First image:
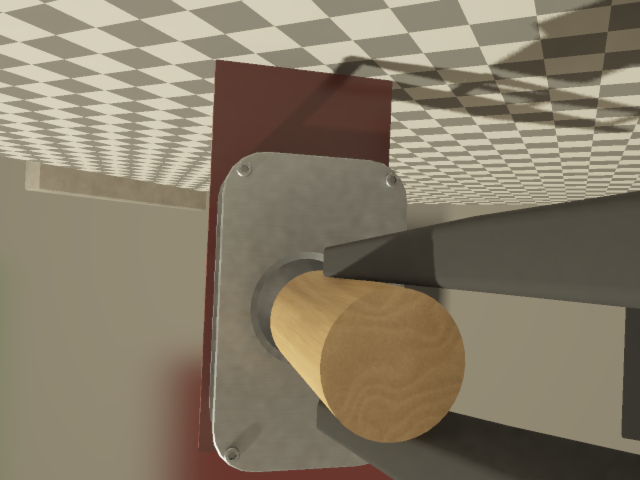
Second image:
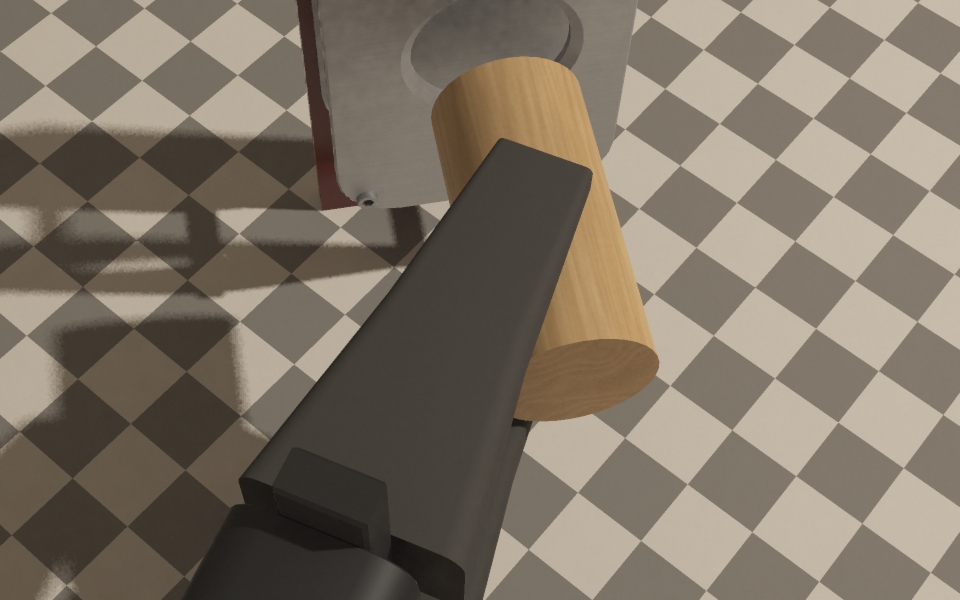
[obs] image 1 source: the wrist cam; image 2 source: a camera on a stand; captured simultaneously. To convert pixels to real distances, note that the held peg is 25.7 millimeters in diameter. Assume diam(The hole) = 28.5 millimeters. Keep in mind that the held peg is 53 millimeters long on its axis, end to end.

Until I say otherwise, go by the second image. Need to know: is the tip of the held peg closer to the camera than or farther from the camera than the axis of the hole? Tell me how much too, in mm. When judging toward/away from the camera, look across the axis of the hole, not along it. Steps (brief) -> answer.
The second image: tip at [506, 107], hole at [492, 53]
The first image: tip at [319, 319], hole at [307, 309]
Let g be the gap along the axis, d the offset away from the second image's camera, and s the offset to the right in the second image
s ≈ 0.0 mm
In the second image it looks 9.2 mm out along the axis: 0.78 g + 0.63 d = 9.2
In the first image it looks 4.0 mm out along the axis: 0.25 g - 0.61 d - 0.76 s = 4.0
Solving: g = 12.8 mm, d = -1.3 mm
Final answer: Closer, 1.3 mm
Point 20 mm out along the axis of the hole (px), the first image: [325, 318]
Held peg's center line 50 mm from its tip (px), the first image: [388, 361]
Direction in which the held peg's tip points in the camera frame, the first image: [-0.24, 0.00, 0.97]
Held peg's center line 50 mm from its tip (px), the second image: [572, 365]
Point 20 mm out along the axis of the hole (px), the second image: [516, 145]
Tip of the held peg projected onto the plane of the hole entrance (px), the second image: [491, 49]
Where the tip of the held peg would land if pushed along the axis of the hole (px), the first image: [308, 313]
